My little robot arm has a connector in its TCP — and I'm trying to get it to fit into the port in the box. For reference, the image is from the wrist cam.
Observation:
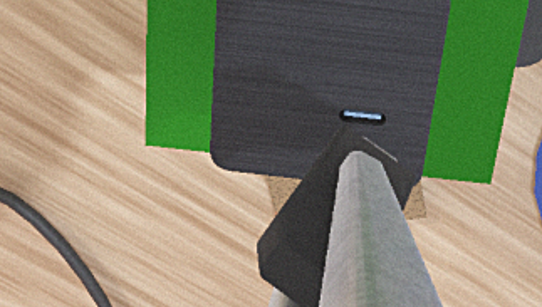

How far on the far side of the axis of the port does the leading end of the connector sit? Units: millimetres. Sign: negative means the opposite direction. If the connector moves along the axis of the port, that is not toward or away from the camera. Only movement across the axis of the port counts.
-3.7
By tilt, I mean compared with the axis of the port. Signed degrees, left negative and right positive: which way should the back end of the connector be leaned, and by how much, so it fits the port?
+10°
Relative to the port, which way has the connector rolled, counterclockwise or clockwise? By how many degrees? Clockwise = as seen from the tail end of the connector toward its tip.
Clockwise, 26°
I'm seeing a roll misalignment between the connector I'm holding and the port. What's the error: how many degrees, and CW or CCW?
26° CW
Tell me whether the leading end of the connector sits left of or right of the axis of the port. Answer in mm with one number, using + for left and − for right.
-2.6
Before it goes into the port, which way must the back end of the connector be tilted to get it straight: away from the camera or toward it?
The back end must be tilted 12° away from the camera.
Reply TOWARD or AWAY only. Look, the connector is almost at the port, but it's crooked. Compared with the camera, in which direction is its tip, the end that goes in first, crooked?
AWAY
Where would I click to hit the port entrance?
[362, 117]
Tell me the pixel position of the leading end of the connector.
[376, 152]
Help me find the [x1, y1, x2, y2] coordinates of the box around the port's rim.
[339, 109, 386, 125]
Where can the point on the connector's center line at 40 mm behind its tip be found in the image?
[317, 258]
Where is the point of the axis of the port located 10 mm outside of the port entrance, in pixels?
[360, 146]
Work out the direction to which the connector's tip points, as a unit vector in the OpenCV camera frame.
[0.21, -0.25, 0.94]
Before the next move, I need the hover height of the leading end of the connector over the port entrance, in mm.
17.8 mm
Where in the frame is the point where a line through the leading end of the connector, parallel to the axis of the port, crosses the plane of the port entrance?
[377, 100]
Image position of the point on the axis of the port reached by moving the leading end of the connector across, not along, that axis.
[359, 171]
